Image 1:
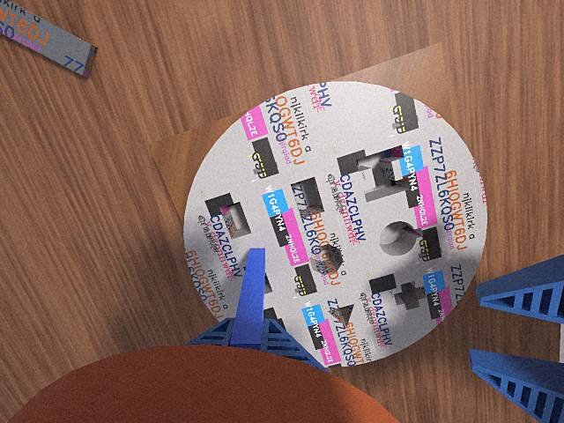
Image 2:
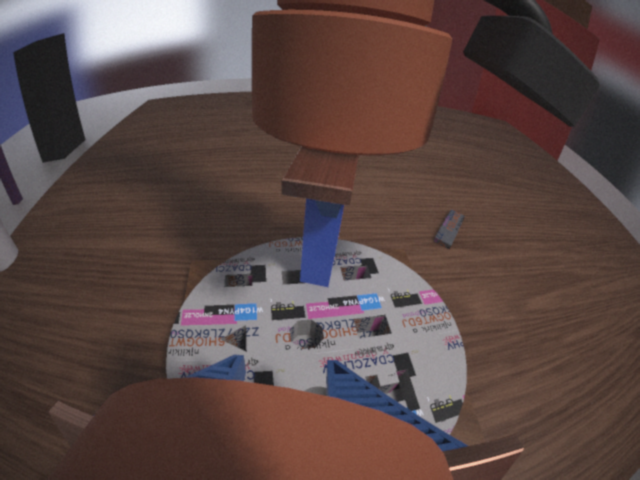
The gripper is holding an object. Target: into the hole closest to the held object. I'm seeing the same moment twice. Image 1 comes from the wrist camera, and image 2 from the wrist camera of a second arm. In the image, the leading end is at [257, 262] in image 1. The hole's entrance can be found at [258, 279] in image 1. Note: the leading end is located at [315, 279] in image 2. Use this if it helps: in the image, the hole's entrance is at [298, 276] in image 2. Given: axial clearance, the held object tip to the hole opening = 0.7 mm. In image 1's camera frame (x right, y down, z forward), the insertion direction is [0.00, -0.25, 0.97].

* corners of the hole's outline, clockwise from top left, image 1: [243, 267], [261, 261], [272, 291], [254, 296]
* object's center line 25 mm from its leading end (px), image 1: [255, 281]
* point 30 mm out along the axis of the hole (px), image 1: [253, 307]
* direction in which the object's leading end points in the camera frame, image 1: [-0.05, -0.23, 0.97]
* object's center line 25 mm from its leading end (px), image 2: [318, 256]
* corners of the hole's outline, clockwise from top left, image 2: [281, 271], [312, 269], [315, 282], [282, 284]
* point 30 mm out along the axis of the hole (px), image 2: [299, 246]
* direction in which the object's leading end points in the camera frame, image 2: [-0.09, 0.70, 0.71]
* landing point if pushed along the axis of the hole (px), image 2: [315, 279]
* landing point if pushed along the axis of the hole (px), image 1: [257, 262]
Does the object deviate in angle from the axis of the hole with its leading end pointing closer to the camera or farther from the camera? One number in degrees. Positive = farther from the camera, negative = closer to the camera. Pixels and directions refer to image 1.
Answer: 2
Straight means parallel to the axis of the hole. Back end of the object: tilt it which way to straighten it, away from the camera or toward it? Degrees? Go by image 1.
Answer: Away from the camera, 2°
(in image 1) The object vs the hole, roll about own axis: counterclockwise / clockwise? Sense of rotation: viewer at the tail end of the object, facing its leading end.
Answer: clockwise
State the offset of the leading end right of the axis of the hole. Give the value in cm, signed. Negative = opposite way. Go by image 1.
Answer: -0.26
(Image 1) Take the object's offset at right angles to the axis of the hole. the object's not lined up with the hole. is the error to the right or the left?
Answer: to the left
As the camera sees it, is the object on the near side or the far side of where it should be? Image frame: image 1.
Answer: the near side
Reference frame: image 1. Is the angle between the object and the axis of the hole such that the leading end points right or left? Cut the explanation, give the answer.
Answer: left
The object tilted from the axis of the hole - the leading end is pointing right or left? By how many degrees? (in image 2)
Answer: 1° left
